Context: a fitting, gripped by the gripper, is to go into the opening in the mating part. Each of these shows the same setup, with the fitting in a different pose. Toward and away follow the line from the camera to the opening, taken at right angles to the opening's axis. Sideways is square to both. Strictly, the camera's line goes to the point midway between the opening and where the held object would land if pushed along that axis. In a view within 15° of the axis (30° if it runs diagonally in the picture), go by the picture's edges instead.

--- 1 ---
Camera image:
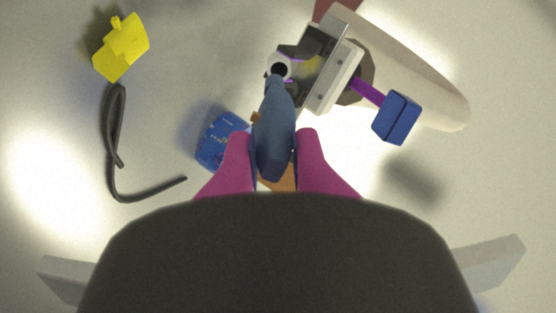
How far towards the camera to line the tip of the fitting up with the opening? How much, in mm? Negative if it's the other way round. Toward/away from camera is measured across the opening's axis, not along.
-0.8
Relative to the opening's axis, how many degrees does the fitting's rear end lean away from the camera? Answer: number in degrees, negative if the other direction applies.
+1
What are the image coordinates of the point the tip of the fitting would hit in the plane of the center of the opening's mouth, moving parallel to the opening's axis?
(274, 69)

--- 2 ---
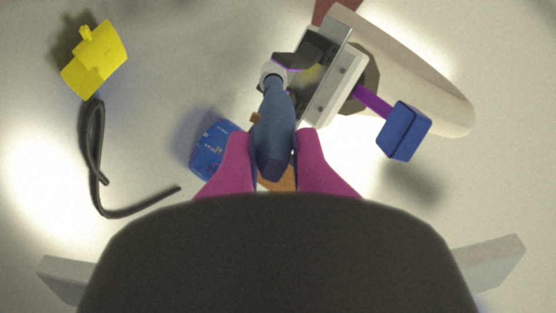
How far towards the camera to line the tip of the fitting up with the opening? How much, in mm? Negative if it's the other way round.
0.0
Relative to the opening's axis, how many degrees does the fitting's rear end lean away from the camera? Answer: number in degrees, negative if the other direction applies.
0
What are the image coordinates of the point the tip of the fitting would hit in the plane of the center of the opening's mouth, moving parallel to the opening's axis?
(273, 82)

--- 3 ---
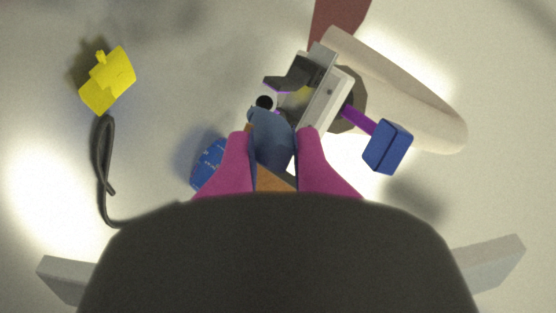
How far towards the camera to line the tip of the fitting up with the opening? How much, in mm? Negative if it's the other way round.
+0.8
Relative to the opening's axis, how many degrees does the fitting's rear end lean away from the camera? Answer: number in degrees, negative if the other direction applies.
-12
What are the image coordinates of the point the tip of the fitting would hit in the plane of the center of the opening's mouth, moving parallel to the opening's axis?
(257, 103)

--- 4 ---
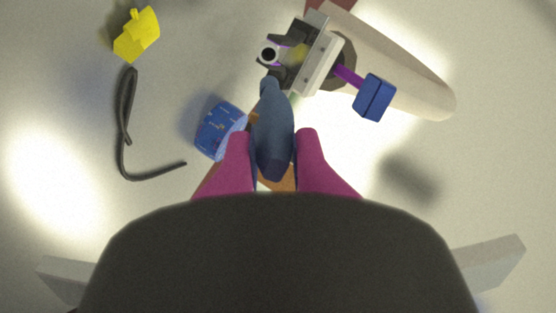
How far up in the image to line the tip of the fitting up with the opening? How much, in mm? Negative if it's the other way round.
+2.3
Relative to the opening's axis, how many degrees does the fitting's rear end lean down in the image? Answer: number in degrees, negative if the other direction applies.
0
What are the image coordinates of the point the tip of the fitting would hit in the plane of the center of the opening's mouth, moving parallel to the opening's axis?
(268, 57)

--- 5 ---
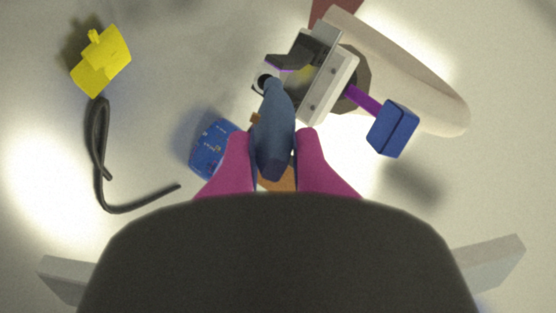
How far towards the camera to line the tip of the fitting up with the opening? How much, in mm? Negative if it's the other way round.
-3.1
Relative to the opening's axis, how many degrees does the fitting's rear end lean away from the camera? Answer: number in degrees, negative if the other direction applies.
0
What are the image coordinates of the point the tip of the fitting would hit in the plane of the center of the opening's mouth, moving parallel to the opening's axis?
(273, 77)

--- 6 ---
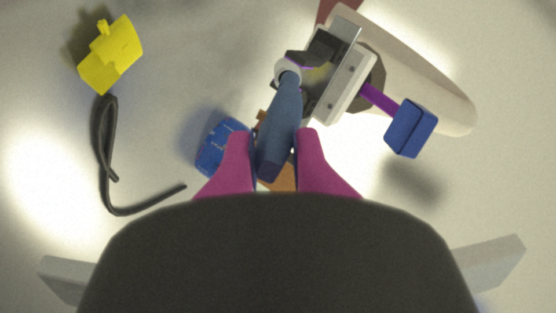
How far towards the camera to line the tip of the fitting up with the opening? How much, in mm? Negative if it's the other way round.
-2.1
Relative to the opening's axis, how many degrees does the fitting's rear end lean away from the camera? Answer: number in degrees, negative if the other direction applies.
+1
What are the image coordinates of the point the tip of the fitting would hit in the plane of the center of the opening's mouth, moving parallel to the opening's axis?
(289, 75)

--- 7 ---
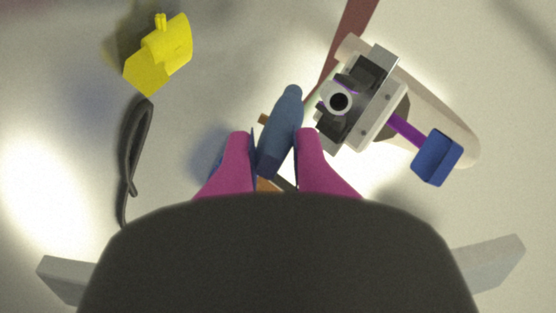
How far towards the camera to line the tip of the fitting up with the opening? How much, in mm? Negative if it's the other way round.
-17.8
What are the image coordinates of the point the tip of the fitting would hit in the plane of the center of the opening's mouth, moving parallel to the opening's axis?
(293, 92)

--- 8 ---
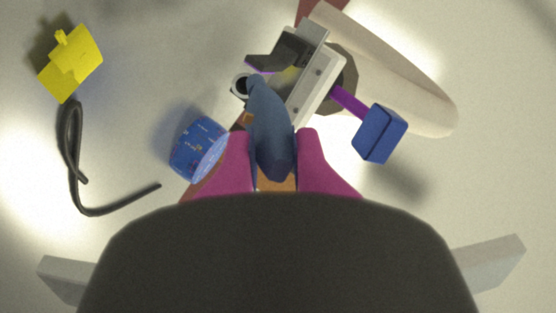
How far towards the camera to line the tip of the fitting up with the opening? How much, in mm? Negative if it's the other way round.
-3.8
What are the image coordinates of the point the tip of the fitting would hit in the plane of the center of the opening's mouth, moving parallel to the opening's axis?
(255, 80)
